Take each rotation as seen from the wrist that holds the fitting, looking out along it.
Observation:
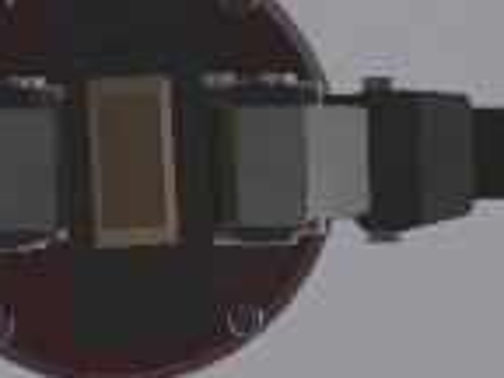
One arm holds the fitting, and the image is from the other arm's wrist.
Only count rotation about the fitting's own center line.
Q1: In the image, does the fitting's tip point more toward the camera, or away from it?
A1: Toward
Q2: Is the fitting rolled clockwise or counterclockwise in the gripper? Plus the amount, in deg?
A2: Clockwise, 2°
